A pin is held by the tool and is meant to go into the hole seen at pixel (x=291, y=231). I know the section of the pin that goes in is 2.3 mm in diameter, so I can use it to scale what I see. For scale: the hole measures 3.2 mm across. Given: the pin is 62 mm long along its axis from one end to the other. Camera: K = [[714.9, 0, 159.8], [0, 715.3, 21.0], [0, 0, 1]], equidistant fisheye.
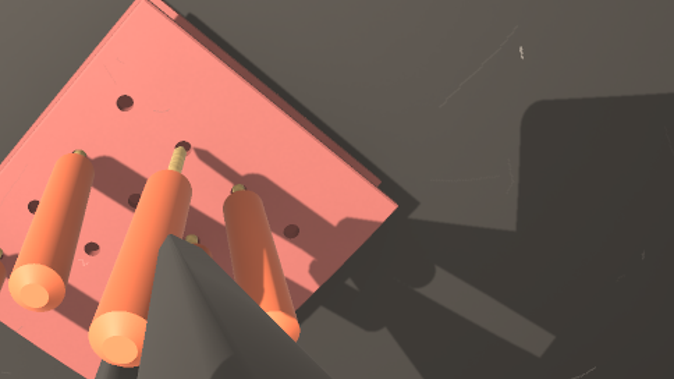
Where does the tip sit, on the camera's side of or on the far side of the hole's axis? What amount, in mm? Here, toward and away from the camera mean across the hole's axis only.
Camera's side, 24.2 mm
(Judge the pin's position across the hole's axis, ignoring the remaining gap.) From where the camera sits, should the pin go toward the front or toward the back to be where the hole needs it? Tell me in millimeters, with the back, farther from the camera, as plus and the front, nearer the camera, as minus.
+24.2 mm
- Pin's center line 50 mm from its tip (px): (138, 289)
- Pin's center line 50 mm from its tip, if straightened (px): (190, 292)
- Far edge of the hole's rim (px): (292, 238)
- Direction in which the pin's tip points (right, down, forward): [0.13, -0.17, 0.98]
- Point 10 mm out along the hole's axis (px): (300, 255)
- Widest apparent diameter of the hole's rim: 16 px
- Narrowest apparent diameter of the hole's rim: 14 px
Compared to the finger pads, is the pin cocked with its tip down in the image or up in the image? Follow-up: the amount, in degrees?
Up, 3 degrees
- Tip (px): (181, 146)
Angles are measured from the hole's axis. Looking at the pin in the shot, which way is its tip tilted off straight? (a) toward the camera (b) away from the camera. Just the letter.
b
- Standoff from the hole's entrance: 3.4 mm
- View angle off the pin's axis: 21 degrees
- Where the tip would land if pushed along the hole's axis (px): (181, 140)
